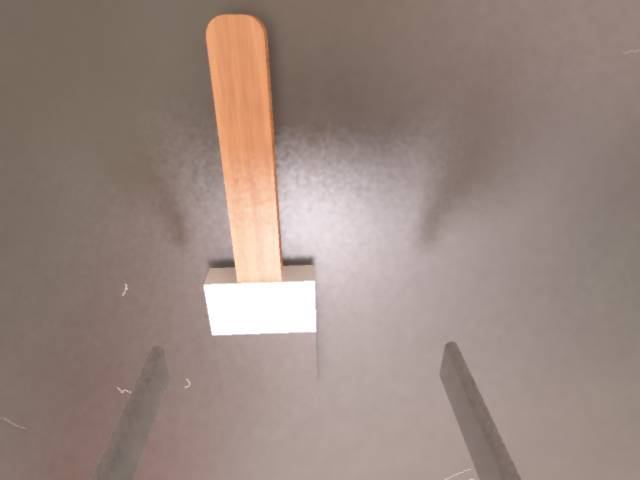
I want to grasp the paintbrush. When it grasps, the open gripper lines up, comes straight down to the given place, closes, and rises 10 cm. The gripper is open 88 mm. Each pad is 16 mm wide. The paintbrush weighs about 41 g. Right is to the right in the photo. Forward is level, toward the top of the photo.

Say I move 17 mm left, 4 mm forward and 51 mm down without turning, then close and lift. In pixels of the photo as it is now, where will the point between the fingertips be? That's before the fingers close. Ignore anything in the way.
(265, 268)

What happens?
It's held firmly, and lifts cleanly.

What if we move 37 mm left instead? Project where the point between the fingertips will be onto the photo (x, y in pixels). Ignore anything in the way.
(191, 363)

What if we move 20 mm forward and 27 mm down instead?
(304, 265)

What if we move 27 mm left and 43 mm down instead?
(240, 287)

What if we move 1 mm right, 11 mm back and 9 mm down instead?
(309, 365)
